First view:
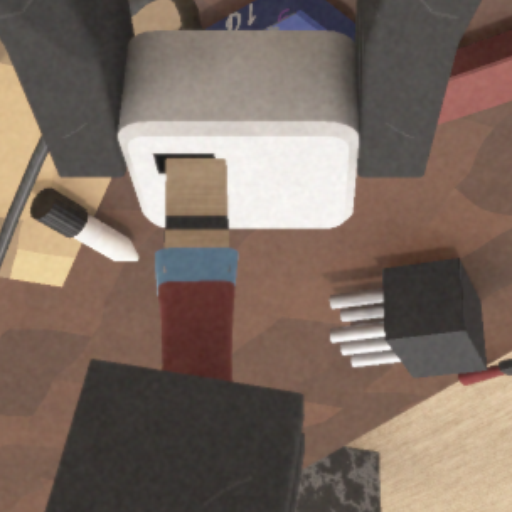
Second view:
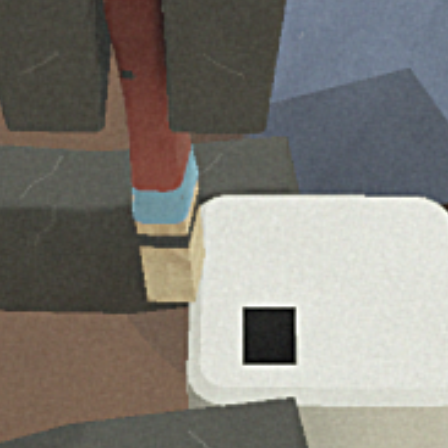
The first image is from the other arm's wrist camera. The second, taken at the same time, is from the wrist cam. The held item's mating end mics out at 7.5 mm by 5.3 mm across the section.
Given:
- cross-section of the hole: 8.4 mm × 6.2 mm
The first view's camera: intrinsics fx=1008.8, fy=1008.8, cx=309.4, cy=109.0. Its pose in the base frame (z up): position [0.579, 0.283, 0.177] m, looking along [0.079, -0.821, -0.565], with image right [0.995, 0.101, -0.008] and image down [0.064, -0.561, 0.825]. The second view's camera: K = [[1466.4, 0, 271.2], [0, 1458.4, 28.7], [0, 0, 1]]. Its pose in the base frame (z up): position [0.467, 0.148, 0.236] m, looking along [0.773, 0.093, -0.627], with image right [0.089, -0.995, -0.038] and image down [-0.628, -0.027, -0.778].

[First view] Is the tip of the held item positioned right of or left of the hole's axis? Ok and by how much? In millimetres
right, 1.3 mm

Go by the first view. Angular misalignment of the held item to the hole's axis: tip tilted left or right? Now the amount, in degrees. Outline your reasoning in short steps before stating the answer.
Tip at (195, 169)
20 mm back along its center line: (196, 316)
If it were straight, that would be at (185, 322)
The difference has a component of 10.5 px right
At about 8.72 px/mm, that's 10.5 / 8.72 = 1.2 mm
Its rear end leans asin(1.2 / 20) = 3° that way, so its tip points left
So: left, 3 deg

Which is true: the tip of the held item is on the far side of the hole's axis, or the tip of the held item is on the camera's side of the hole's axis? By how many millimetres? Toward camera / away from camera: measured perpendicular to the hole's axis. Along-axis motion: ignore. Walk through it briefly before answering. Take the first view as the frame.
The first view: tip at (195, 169), hole at (185, 163)
The second view: tip at (177, 279), hole at (269, 335)
Let g be the gap along the axis, d the offset away from the first view's camera, and s the offset to the right in the first view
s ≈ 1.3 mm
In the first view it looks 0.6 mm out along the axis: 0.89 g + 0.46 d = 0.6
In the second view it looks -10.5 mm across the axis (right is positive): 1.0 d + 0.1 s = -10.5
Solving: g = 6.2 mm, d = -10.6 mm
So: camera's side, 10.6 mm

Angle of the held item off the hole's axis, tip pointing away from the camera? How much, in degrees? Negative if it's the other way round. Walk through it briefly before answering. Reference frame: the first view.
Tip at (195, 169)
20 mm back along its center line: (196, 316)
If it were straight, that would be at (185, 322)
The difference has a component of 5.4 px towards the camera
At about 2.9 px/mm, that's 5.4 / 2.9 = 1.9 mm
Its rear end leans asin(1.9 / 20) = 5° that way, so its tip points away from the camera
So: +5

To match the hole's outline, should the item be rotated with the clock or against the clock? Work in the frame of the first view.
against

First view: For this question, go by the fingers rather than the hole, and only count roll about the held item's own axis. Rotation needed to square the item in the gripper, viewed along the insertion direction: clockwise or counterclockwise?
Counterclockwise

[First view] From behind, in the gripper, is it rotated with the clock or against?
with
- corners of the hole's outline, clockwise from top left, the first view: (152, 153), (214, 153), (218, 174), (158, 174)
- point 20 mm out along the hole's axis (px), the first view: (176, 302)
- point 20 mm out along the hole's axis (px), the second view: (273, 211)
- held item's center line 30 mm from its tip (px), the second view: (148, 63)
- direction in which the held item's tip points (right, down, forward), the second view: [0.06, 0.82, 0.56]
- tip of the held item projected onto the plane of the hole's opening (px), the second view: (178, 316)
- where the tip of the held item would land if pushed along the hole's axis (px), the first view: (198, 126)

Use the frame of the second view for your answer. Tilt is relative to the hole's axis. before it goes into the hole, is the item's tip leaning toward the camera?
yes

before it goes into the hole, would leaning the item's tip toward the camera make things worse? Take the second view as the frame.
yes
